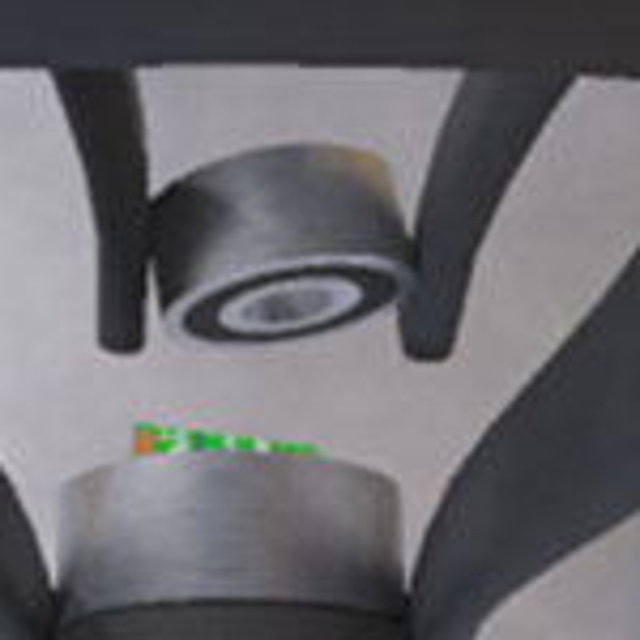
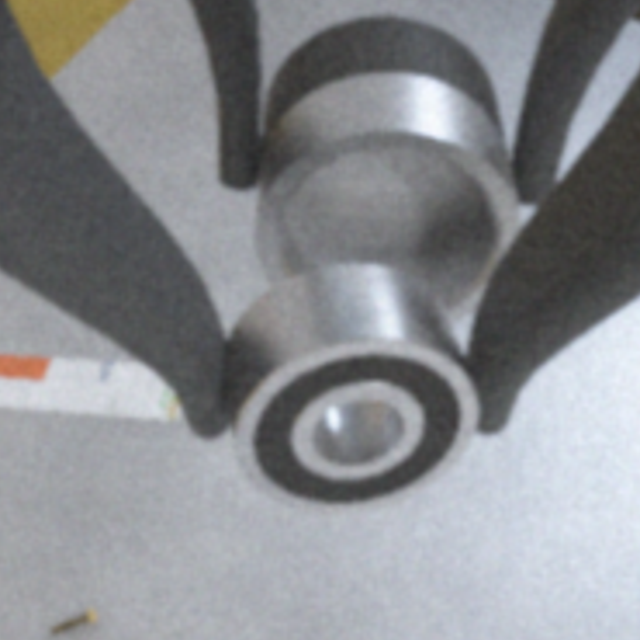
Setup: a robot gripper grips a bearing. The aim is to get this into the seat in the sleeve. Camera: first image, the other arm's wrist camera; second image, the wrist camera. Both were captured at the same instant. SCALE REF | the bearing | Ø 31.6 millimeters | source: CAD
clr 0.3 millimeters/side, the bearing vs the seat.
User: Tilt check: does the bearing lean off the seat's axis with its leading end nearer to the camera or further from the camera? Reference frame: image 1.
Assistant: Further

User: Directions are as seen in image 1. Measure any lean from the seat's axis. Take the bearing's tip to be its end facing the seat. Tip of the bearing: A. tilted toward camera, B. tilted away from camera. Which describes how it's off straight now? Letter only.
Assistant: B

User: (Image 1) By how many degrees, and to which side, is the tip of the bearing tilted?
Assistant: 9° to the right

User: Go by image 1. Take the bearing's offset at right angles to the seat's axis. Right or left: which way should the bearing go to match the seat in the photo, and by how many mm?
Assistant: Left, 7 mm

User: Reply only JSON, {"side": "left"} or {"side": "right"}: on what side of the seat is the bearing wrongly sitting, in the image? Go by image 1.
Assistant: {"side": "right"}
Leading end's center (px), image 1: [290, 306]
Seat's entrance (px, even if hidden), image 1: [229, 500]
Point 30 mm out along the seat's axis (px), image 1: [228, 263]
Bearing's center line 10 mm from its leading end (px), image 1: [275, 231]
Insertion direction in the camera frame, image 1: [0.01, 0.99, -0.17]
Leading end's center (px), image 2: [339, 357]
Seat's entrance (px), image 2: [388, 241]
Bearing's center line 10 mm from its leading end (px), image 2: [352, 408]
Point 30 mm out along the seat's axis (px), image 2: [396, 386]
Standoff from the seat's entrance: 24 mm
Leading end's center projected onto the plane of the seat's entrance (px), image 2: [338, 241]
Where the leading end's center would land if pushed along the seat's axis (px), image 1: [293, 500]
